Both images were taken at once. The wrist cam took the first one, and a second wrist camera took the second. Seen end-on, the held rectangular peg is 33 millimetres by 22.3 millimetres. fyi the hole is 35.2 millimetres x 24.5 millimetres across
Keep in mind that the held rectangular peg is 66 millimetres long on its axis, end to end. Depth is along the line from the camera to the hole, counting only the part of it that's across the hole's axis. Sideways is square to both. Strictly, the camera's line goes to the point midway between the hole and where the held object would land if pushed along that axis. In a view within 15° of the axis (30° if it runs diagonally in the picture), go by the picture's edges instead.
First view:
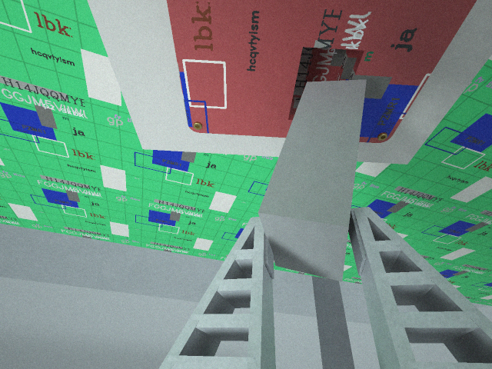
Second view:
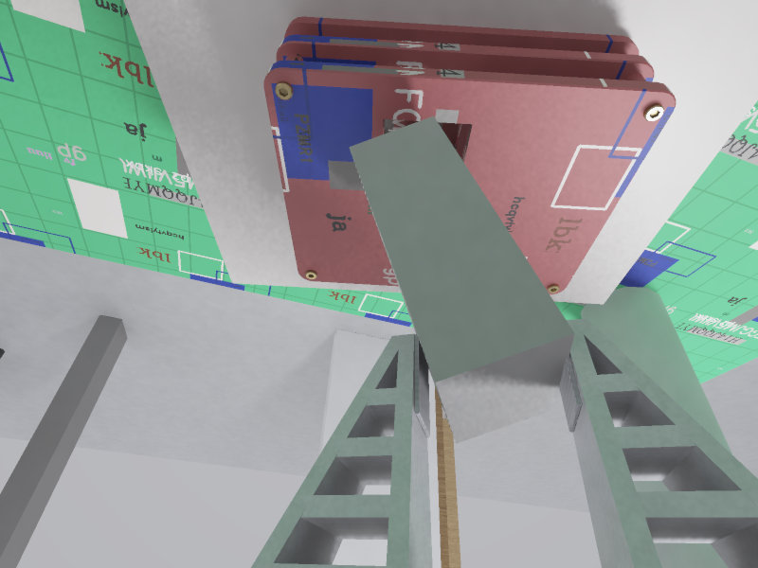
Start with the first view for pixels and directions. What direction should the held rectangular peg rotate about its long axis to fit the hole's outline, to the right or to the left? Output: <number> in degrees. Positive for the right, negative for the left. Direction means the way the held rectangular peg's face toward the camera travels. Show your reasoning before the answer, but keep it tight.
Across its tip, its midline runs from [308, 115] to [362, 116]
Matched to the hole, that would run from [309, 110] to [360, 122]
So it's rolled about 16° to the left
Answer: +16
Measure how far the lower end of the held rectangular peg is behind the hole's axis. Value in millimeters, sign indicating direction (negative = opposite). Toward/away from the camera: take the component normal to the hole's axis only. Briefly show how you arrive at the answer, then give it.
The first view: tip at [334, 116], hole at [321, 89]
The second view: tip at [403, 182], hole at [421, 174]
Let g be the gap along the axis, d the offset away from the first view's camera, and s the offset to the right in the first view
s ≈ 2.2 mm
In the first view it looks 12.7 mm out along the axis: 0.55 g + 0.84 d - 0.01 s = 12.7
In the second view it looks 1.9 mm out along the axis: 0.6 g - 0.74 d + 0.29 s = 1.9
Solving: g = 11.5 mm, d = 7.6 mm
Answer: +7.6
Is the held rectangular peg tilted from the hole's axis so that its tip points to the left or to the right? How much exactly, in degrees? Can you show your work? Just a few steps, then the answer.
Tip at [334, 116]
50 mm back along its center line: [314, 207]
If it were straight, that would be at [361, 212]
The difference has a component of 44.1 px to the left
At about 3.25 px/mm, that's 44.1 / 3.25 = 13.6 mm
Its tail end leans asin(13.6 / 50) = 16° that way, so its tip points to the right
Answer: Right, 16 degrees
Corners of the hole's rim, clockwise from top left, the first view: [302, 46], [364, 50], [336, 122], [288, 119]
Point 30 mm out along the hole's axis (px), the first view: [333, 132]
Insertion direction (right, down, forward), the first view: [0.04, -0.78, 0.63]
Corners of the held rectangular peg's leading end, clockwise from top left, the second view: [348, 147], [433, 115], [448, 210], [380, 235]
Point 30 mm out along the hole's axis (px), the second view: [422, 245]
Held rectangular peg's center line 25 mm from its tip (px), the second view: [432, 243]
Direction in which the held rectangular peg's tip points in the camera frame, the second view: [-0.25, -0.74, 0.62]
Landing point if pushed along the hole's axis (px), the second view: [404, 157]
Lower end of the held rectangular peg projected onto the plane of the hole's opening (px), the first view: [330, 101]
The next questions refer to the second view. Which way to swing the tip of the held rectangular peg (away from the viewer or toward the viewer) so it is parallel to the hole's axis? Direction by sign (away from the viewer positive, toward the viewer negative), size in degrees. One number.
0
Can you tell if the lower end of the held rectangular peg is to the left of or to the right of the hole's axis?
Left
